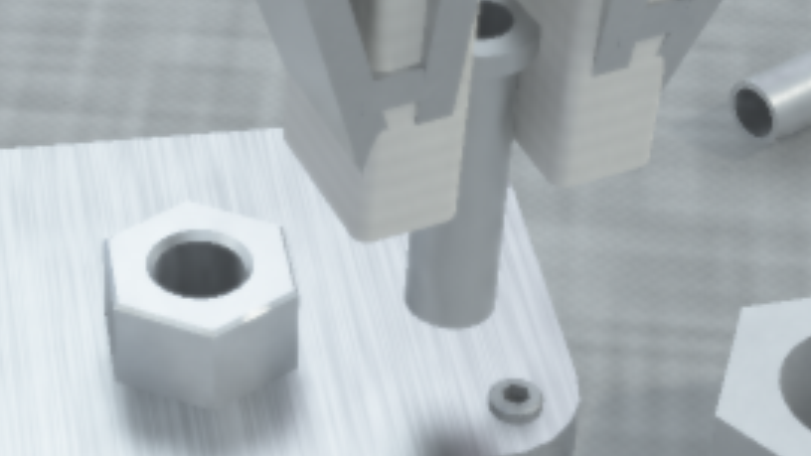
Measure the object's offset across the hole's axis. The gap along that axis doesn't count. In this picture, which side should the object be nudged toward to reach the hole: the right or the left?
It should be nudged toward the left.
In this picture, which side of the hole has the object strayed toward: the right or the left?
It has strayed toward the right.
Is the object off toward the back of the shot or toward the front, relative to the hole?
Toward the front
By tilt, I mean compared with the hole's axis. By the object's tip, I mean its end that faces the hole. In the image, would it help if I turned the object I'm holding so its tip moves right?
Yes
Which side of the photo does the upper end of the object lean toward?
The right.
